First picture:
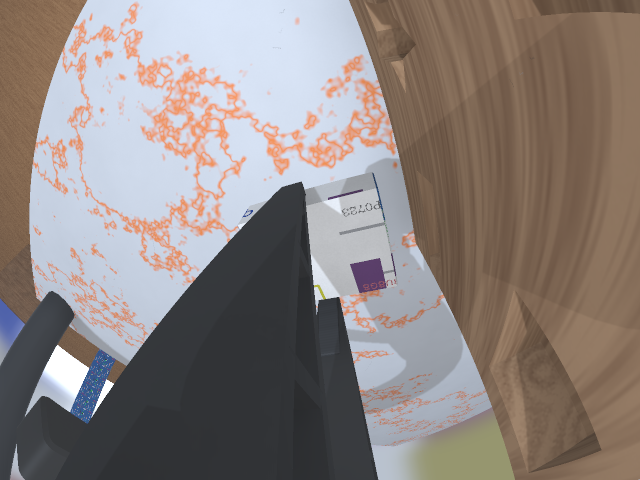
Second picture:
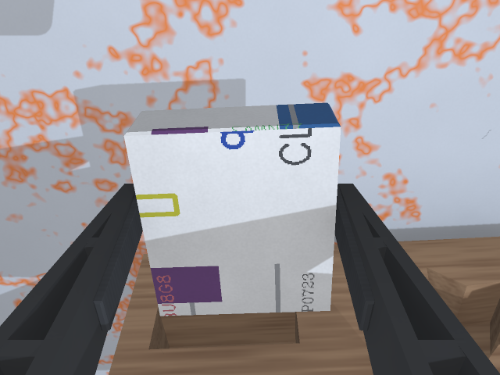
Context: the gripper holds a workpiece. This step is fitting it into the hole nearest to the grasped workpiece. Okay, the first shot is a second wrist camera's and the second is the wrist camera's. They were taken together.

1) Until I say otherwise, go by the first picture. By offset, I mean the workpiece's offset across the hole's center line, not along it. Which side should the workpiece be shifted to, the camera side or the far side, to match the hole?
The far side, 10.5 mm.
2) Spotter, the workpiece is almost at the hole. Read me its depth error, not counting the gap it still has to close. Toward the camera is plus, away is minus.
+10.5 mm
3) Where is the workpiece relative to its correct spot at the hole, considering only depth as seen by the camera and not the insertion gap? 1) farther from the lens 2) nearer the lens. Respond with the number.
2
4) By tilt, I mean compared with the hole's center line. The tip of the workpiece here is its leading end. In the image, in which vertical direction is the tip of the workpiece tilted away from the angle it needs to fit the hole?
Down
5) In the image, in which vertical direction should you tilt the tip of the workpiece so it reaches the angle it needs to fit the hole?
Up
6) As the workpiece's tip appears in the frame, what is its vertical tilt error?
Tip tilted down
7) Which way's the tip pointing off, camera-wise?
Toward the camera.
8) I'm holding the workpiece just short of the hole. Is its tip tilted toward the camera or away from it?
Toward the camera.
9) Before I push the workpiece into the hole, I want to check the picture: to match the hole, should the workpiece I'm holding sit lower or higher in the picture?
lower
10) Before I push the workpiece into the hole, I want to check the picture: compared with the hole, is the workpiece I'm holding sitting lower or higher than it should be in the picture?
higher
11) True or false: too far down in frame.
False
